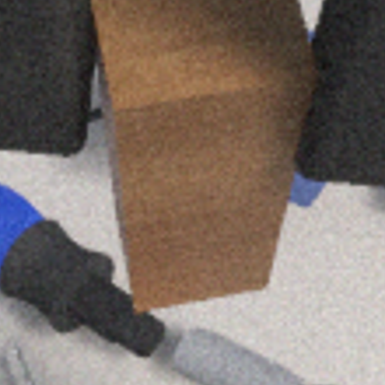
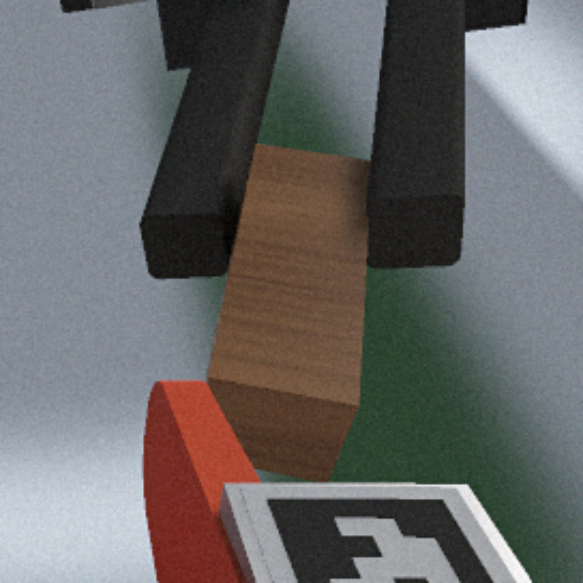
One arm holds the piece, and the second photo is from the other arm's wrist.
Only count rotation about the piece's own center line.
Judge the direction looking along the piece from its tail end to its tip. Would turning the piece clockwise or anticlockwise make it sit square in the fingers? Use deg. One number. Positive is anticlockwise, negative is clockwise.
-16
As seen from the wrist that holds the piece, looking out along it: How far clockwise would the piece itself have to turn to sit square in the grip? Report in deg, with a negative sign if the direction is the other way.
16
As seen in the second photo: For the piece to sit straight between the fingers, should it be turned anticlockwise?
Yes
